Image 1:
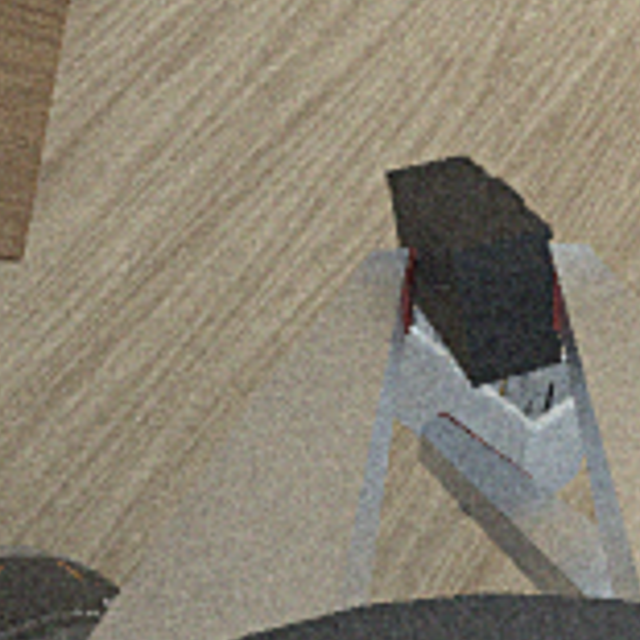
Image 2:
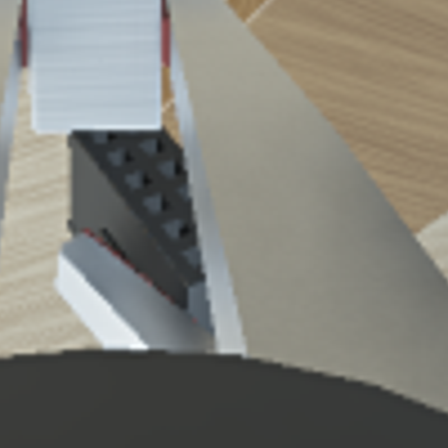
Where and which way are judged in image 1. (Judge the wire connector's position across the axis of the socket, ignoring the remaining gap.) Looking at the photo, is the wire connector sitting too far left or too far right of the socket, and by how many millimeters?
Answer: Too far left, 1.2 mm
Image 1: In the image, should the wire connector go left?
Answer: No
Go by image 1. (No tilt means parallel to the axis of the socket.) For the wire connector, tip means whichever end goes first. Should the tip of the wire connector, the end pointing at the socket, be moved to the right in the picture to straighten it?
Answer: No
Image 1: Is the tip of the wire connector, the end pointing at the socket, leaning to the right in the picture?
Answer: Yes
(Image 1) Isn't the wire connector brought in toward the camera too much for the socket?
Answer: Yes
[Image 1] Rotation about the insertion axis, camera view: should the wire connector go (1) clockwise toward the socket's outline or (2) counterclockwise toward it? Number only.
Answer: 2
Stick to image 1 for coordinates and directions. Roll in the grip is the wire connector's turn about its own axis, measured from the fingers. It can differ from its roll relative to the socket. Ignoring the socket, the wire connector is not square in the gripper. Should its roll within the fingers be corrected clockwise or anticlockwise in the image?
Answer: Clockwise
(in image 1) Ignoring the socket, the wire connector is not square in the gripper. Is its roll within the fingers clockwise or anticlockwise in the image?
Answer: Anticlockwise
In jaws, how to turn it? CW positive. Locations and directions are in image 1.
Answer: +18°
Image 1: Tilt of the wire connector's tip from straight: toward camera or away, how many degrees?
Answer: Toward, 13°
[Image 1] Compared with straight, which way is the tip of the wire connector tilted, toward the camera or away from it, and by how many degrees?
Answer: Toward the camera, 13°
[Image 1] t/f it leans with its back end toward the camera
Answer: false
